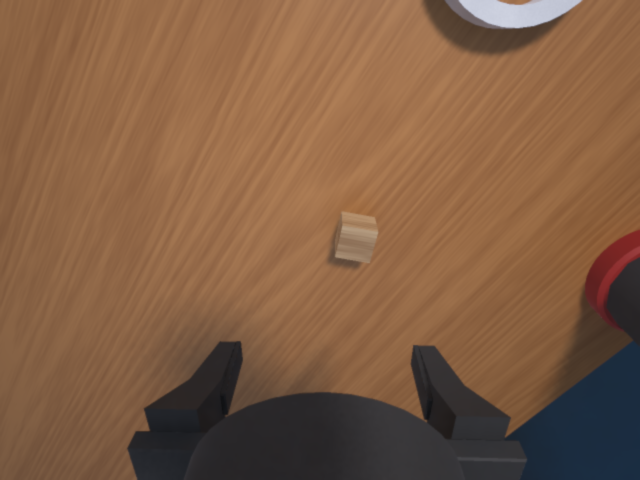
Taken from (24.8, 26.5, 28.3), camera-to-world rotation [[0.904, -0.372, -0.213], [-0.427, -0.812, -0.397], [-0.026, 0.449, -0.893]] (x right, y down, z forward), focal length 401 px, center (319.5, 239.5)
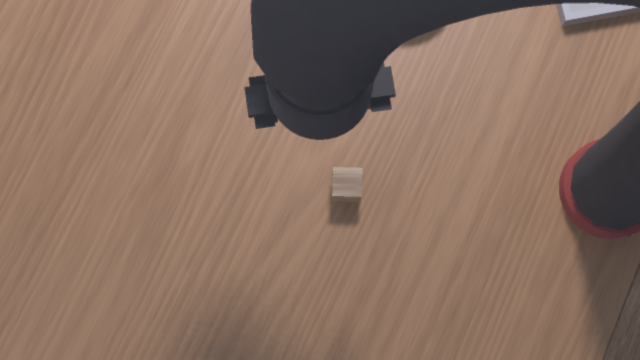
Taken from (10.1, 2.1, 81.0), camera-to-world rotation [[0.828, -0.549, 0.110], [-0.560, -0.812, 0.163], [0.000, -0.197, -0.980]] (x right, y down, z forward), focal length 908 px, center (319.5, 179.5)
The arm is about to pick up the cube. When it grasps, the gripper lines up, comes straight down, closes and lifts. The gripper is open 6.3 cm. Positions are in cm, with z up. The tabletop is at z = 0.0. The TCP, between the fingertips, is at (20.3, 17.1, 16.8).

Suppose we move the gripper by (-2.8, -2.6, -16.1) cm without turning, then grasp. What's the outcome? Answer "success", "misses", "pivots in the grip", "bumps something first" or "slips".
bumps something first

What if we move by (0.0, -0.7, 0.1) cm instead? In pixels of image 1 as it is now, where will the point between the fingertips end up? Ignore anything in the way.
(334, 366)

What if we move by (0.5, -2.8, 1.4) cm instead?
(371, 427)

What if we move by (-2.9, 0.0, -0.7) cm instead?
(261, 363)

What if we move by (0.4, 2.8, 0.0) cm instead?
(303, 290)

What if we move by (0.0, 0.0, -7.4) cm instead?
(328, 255)

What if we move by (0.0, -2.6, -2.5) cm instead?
(350, 353)

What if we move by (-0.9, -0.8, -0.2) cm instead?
(313, 369)

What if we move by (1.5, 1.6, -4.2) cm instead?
(342, 249)
